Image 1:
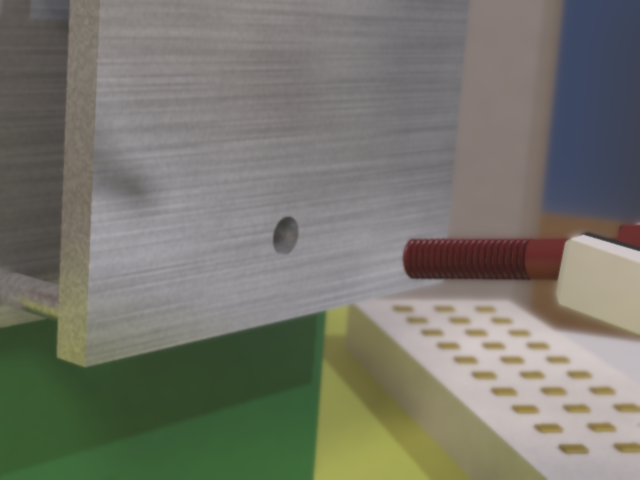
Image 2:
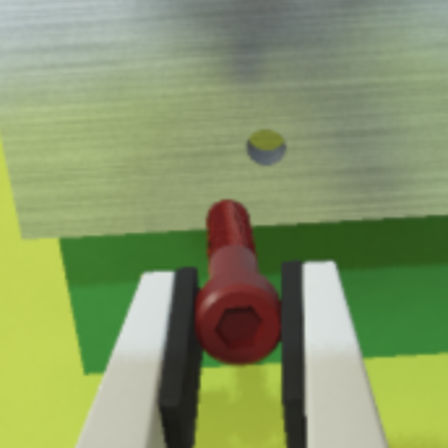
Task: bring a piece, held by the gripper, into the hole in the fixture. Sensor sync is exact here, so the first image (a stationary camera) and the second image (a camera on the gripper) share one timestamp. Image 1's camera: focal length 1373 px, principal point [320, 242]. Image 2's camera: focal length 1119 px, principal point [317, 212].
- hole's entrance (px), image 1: [285, 235]
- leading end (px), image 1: [412, 258]
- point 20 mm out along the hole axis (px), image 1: [388, 259]
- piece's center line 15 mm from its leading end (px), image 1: [508, 259]
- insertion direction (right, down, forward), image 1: [-0.78, -0.18, 0.60]
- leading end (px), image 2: [227, 219]
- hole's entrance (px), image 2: [266, 147]
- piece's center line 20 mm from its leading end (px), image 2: [233, 271]
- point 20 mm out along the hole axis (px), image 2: [263, 206]
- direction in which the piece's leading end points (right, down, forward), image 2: [-0.11, -0.30, 0.95]
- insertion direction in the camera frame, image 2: [-0.02, -0.47, 0.88]
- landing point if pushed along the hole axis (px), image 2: [236, 137]
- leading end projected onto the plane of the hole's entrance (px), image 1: [268, 226]
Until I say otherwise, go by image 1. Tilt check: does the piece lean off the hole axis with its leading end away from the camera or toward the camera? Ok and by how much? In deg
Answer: 3° toward
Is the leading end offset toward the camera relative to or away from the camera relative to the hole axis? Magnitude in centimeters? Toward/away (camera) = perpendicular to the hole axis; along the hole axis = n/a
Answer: 0.5 cm toward
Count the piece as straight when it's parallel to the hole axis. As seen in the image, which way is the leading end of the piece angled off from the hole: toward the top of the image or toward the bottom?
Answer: bottom
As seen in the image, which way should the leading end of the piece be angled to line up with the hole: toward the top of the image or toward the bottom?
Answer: top
